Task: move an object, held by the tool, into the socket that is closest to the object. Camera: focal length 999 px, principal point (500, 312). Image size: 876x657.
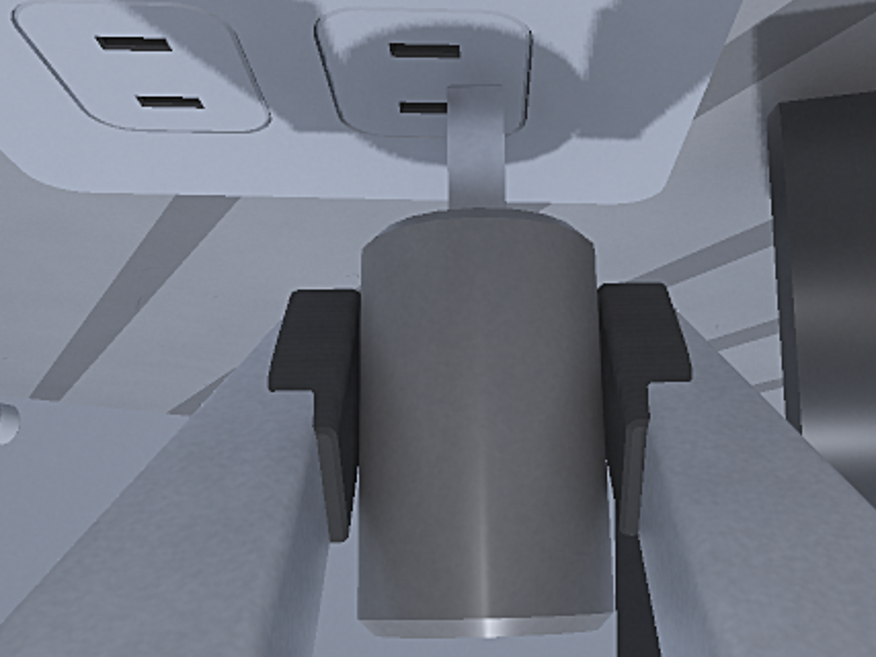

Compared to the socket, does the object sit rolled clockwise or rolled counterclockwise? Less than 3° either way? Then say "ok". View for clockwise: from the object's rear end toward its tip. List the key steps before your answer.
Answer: Across its tip, its midline runs from (448, 112) to (501, 111)
Matched to the socket, that would run from (448, 112) to (501, 111)
So it's rolled about 0°
Answer: ok
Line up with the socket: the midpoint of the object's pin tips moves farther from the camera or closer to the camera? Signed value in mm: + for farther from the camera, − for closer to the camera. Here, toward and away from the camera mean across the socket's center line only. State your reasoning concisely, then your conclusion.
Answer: Tip at (475, 112), socket at (428, 81)
Gap along the axis ≈ 0.4 mm
Pushed straight in, it lands at (475, 109)
Its miss has a component of 25.7 px farther from the camera
Scale that way ≈ 4.25 px/mm
Offset = 25.7 / 4.25 = 6.0 mm
Answer: -6.0
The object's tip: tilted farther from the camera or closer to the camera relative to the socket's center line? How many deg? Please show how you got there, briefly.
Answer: If it were straight, the object would be seen about 62° from end-on
It's seen about 63° from end-on
Its rear end leans 63 - 62 = 1° farther from the camera, so its tip points closer to the camera
Answer: 1° closer
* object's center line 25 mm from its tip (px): (479, 315)
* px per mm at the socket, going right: 8.9
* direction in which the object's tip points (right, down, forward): [-0.03, -0.96, 0.26]
